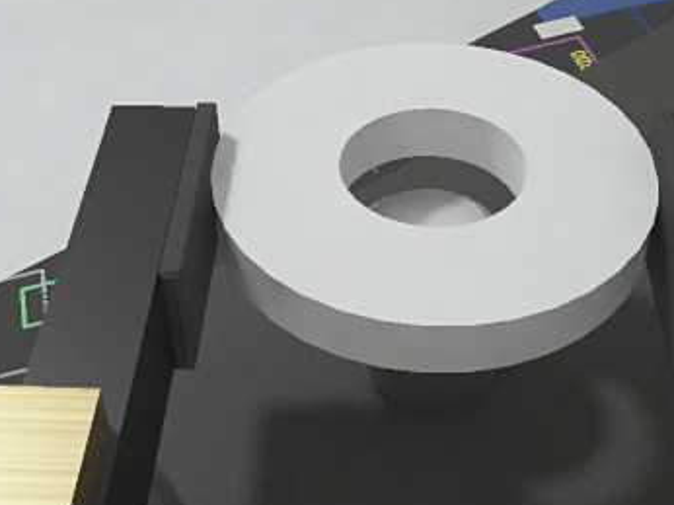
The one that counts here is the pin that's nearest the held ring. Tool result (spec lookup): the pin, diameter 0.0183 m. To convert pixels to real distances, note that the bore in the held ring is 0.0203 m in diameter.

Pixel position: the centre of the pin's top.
(423, 233)
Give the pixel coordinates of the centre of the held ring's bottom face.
(430, 212)
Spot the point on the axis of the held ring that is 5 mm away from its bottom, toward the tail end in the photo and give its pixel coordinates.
(432, 177)
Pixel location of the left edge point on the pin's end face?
(357, 236)
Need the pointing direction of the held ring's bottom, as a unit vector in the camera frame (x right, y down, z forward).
[0.01, 0.73, 0.68]
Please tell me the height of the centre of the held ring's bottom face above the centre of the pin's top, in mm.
3.3 mm
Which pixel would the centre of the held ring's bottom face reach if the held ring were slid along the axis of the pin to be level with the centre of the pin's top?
(431, 233)
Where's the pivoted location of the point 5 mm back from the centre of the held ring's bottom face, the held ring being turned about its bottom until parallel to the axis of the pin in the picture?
(428, 178)
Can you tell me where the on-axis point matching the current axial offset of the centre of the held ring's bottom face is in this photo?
(422, 212)
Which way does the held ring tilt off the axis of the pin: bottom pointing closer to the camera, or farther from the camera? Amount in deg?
Closer, 2°
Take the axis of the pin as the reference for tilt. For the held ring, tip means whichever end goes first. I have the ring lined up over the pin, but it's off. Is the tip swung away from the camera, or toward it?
Toward the camera.
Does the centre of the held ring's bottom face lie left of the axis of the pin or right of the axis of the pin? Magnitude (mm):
Right, 0.9 mm
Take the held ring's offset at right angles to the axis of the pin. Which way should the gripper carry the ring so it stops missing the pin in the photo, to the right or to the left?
It should carry it to the left.
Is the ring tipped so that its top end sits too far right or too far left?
right
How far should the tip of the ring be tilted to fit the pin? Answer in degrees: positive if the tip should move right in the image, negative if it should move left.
+5°
